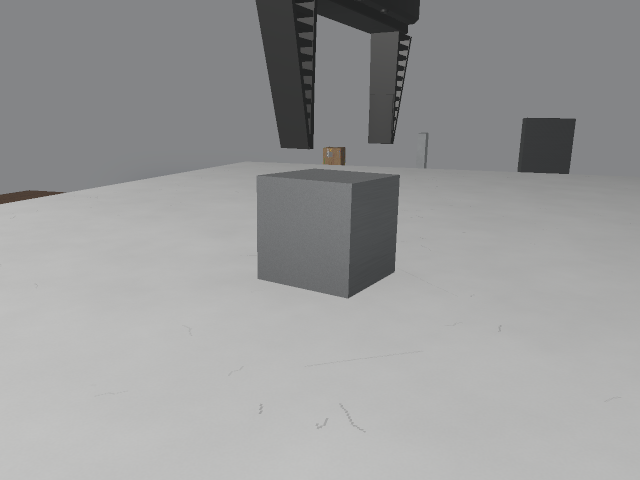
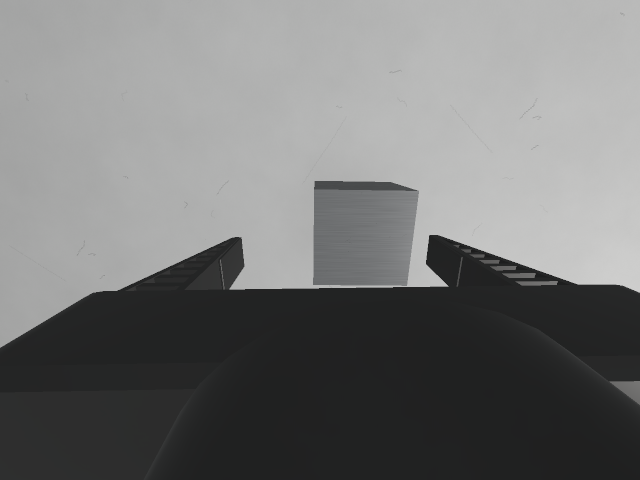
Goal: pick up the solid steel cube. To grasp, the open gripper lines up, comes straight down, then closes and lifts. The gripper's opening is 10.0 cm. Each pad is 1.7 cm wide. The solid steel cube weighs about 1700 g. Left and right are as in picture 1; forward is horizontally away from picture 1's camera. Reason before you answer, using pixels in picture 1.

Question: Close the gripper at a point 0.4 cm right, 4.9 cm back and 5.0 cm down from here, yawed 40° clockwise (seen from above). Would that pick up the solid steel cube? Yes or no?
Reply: Open fingertips: (259, 252) and (435, 240)
Their height above the table: 2.6 cm
Way in: clear.
The fingers overlap it by 3.4 cm from their tips.
They meet a corner or a slope.
That's too steep for friction to hold.
Answer: No
